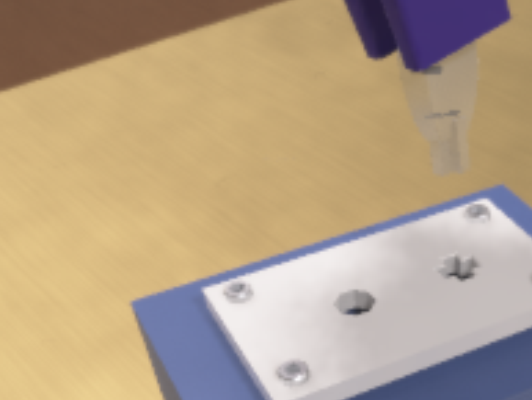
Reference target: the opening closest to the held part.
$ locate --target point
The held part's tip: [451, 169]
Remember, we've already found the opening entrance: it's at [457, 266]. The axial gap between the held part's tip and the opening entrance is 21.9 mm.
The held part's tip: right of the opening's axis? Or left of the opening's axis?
Left
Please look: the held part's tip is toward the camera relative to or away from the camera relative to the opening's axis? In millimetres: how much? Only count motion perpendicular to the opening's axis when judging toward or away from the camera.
Toward, 1.0 mm
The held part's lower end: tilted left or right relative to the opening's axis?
Right
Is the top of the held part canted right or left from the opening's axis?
Left
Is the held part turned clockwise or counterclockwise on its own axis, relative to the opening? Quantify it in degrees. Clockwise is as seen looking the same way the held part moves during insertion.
Hard to tell from this view: probably between 7° clockwise and 25° counterclockwise. I'd look again from closer, or from another side.
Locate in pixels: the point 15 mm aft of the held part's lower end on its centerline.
[441, 82]
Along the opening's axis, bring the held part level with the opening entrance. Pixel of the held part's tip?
[452, 269]
